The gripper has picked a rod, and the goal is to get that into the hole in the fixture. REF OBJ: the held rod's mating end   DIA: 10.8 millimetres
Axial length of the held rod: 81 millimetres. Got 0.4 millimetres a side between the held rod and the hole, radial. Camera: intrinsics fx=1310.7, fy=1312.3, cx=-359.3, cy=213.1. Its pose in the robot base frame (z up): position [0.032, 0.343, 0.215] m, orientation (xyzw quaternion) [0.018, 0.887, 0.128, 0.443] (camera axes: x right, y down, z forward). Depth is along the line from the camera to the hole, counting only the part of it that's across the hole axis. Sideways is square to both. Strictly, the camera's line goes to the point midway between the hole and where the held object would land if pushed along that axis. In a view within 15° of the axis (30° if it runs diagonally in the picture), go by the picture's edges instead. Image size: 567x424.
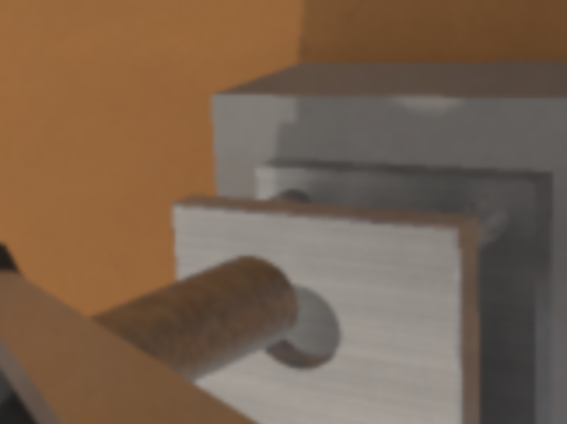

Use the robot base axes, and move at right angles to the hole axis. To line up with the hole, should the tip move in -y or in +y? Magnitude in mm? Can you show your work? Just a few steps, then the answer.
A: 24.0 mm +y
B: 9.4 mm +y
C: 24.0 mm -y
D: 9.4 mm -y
Move down in the image ≈ 5.1 mm, along [-0.59, 0.81, 0.00]
Move away from the camera ≈ 9.0 mm, along [0.81, 0.59, 0.00]
y: 5.1 × 0.81 + 9.0 × 0.59 = 9.4 mm
=> B

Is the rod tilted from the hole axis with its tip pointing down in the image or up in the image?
Down

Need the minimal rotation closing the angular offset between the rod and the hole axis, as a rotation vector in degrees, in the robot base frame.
[-1, -3, 0]

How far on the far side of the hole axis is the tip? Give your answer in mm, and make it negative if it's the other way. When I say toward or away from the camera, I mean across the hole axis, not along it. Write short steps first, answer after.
Tip at (254, 300), hole at (294, 326)
Gap along the axis ≈ 17.5 mm
Pushed straight in, it lands at (325, 260)
Its miss has a component of 64.3 px toward the camera
Scale that way ≈ 7.18 px/mm
Offset = 64.3 / 7.18 = 9.0 mm
=> -9.0

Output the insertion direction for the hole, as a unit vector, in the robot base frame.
[0.00, 0.00, -1.00]

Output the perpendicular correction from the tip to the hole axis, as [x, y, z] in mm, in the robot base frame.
[4.3, 9.4, 0.0]

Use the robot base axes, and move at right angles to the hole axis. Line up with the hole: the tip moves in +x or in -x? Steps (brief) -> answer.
Move down in the image ≈ 5.1 mm, along [-0.59, 0.81, 0.00]
Move away from the camera ≈ 9.0 mm, along [0.81, 0.59, 0.00]
x: 5.1 × -0.59 + 9.0 × 0.81 = 4.3 mm
=> +x

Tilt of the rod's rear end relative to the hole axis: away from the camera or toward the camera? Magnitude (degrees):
Away, 2 degrees

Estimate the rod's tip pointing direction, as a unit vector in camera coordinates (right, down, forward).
[0.82, -0.22, 0.53]

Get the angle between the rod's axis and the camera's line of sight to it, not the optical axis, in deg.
36 degrees

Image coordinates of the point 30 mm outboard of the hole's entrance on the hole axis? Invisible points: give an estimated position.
(167, 402)
